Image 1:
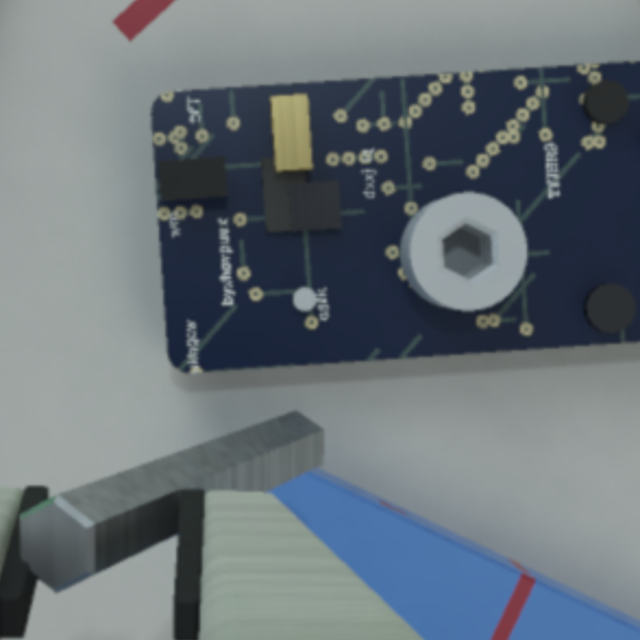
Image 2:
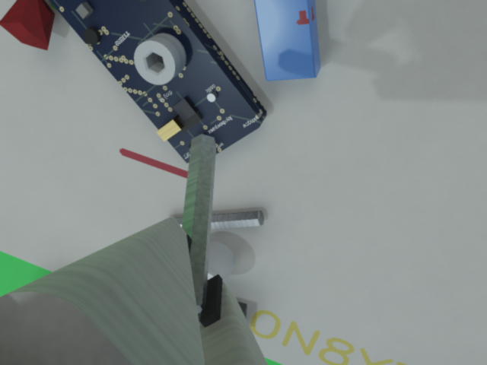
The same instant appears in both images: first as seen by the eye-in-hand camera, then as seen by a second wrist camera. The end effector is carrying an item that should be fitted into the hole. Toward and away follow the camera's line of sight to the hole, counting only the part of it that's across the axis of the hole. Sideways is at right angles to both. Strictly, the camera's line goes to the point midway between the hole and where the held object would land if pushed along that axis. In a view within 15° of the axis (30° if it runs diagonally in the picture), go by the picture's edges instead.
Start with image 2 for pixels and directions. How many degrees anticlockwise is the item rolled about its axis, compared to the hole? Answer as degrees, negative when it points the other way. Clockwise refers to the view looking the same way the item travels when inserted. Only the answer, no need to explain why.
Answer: -5
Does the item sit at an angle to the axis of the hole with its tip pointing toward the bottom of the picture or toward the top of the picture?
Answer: up
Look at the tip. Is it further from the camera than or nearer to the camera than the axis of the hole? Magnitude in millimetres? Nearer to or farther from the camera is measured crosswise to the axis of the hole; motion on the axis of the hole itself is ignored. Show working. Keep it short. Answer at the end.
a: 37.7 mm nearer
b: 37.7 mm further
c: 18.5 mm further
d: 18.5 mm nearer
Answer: Tip at [204, 141], hole at [154, 63]
Gap along the axis ≈ 37.2 mm
Pushed straight in, it lands at [241, 95]
Its miss has a component of 43.6 px nearer to the camera
Scale that way ≈ 2.36 px/mm
Offset = 43.6 / 2.36 = 18.5 mm
Final answer: d
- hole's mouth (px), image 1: [468, 251]
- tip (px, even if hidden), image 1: [297, 443]
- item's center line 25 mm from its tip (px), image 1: [203, 482]
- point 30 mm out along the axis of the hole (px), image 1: [516, 246]
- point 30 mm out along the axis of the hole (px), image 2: [112, 93]
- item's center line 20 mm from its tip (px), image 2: [199, 195]
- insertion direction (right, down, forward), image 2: [0.29, -0.52, 0.80]
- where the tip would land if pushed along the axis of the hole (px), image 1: [281, 410]
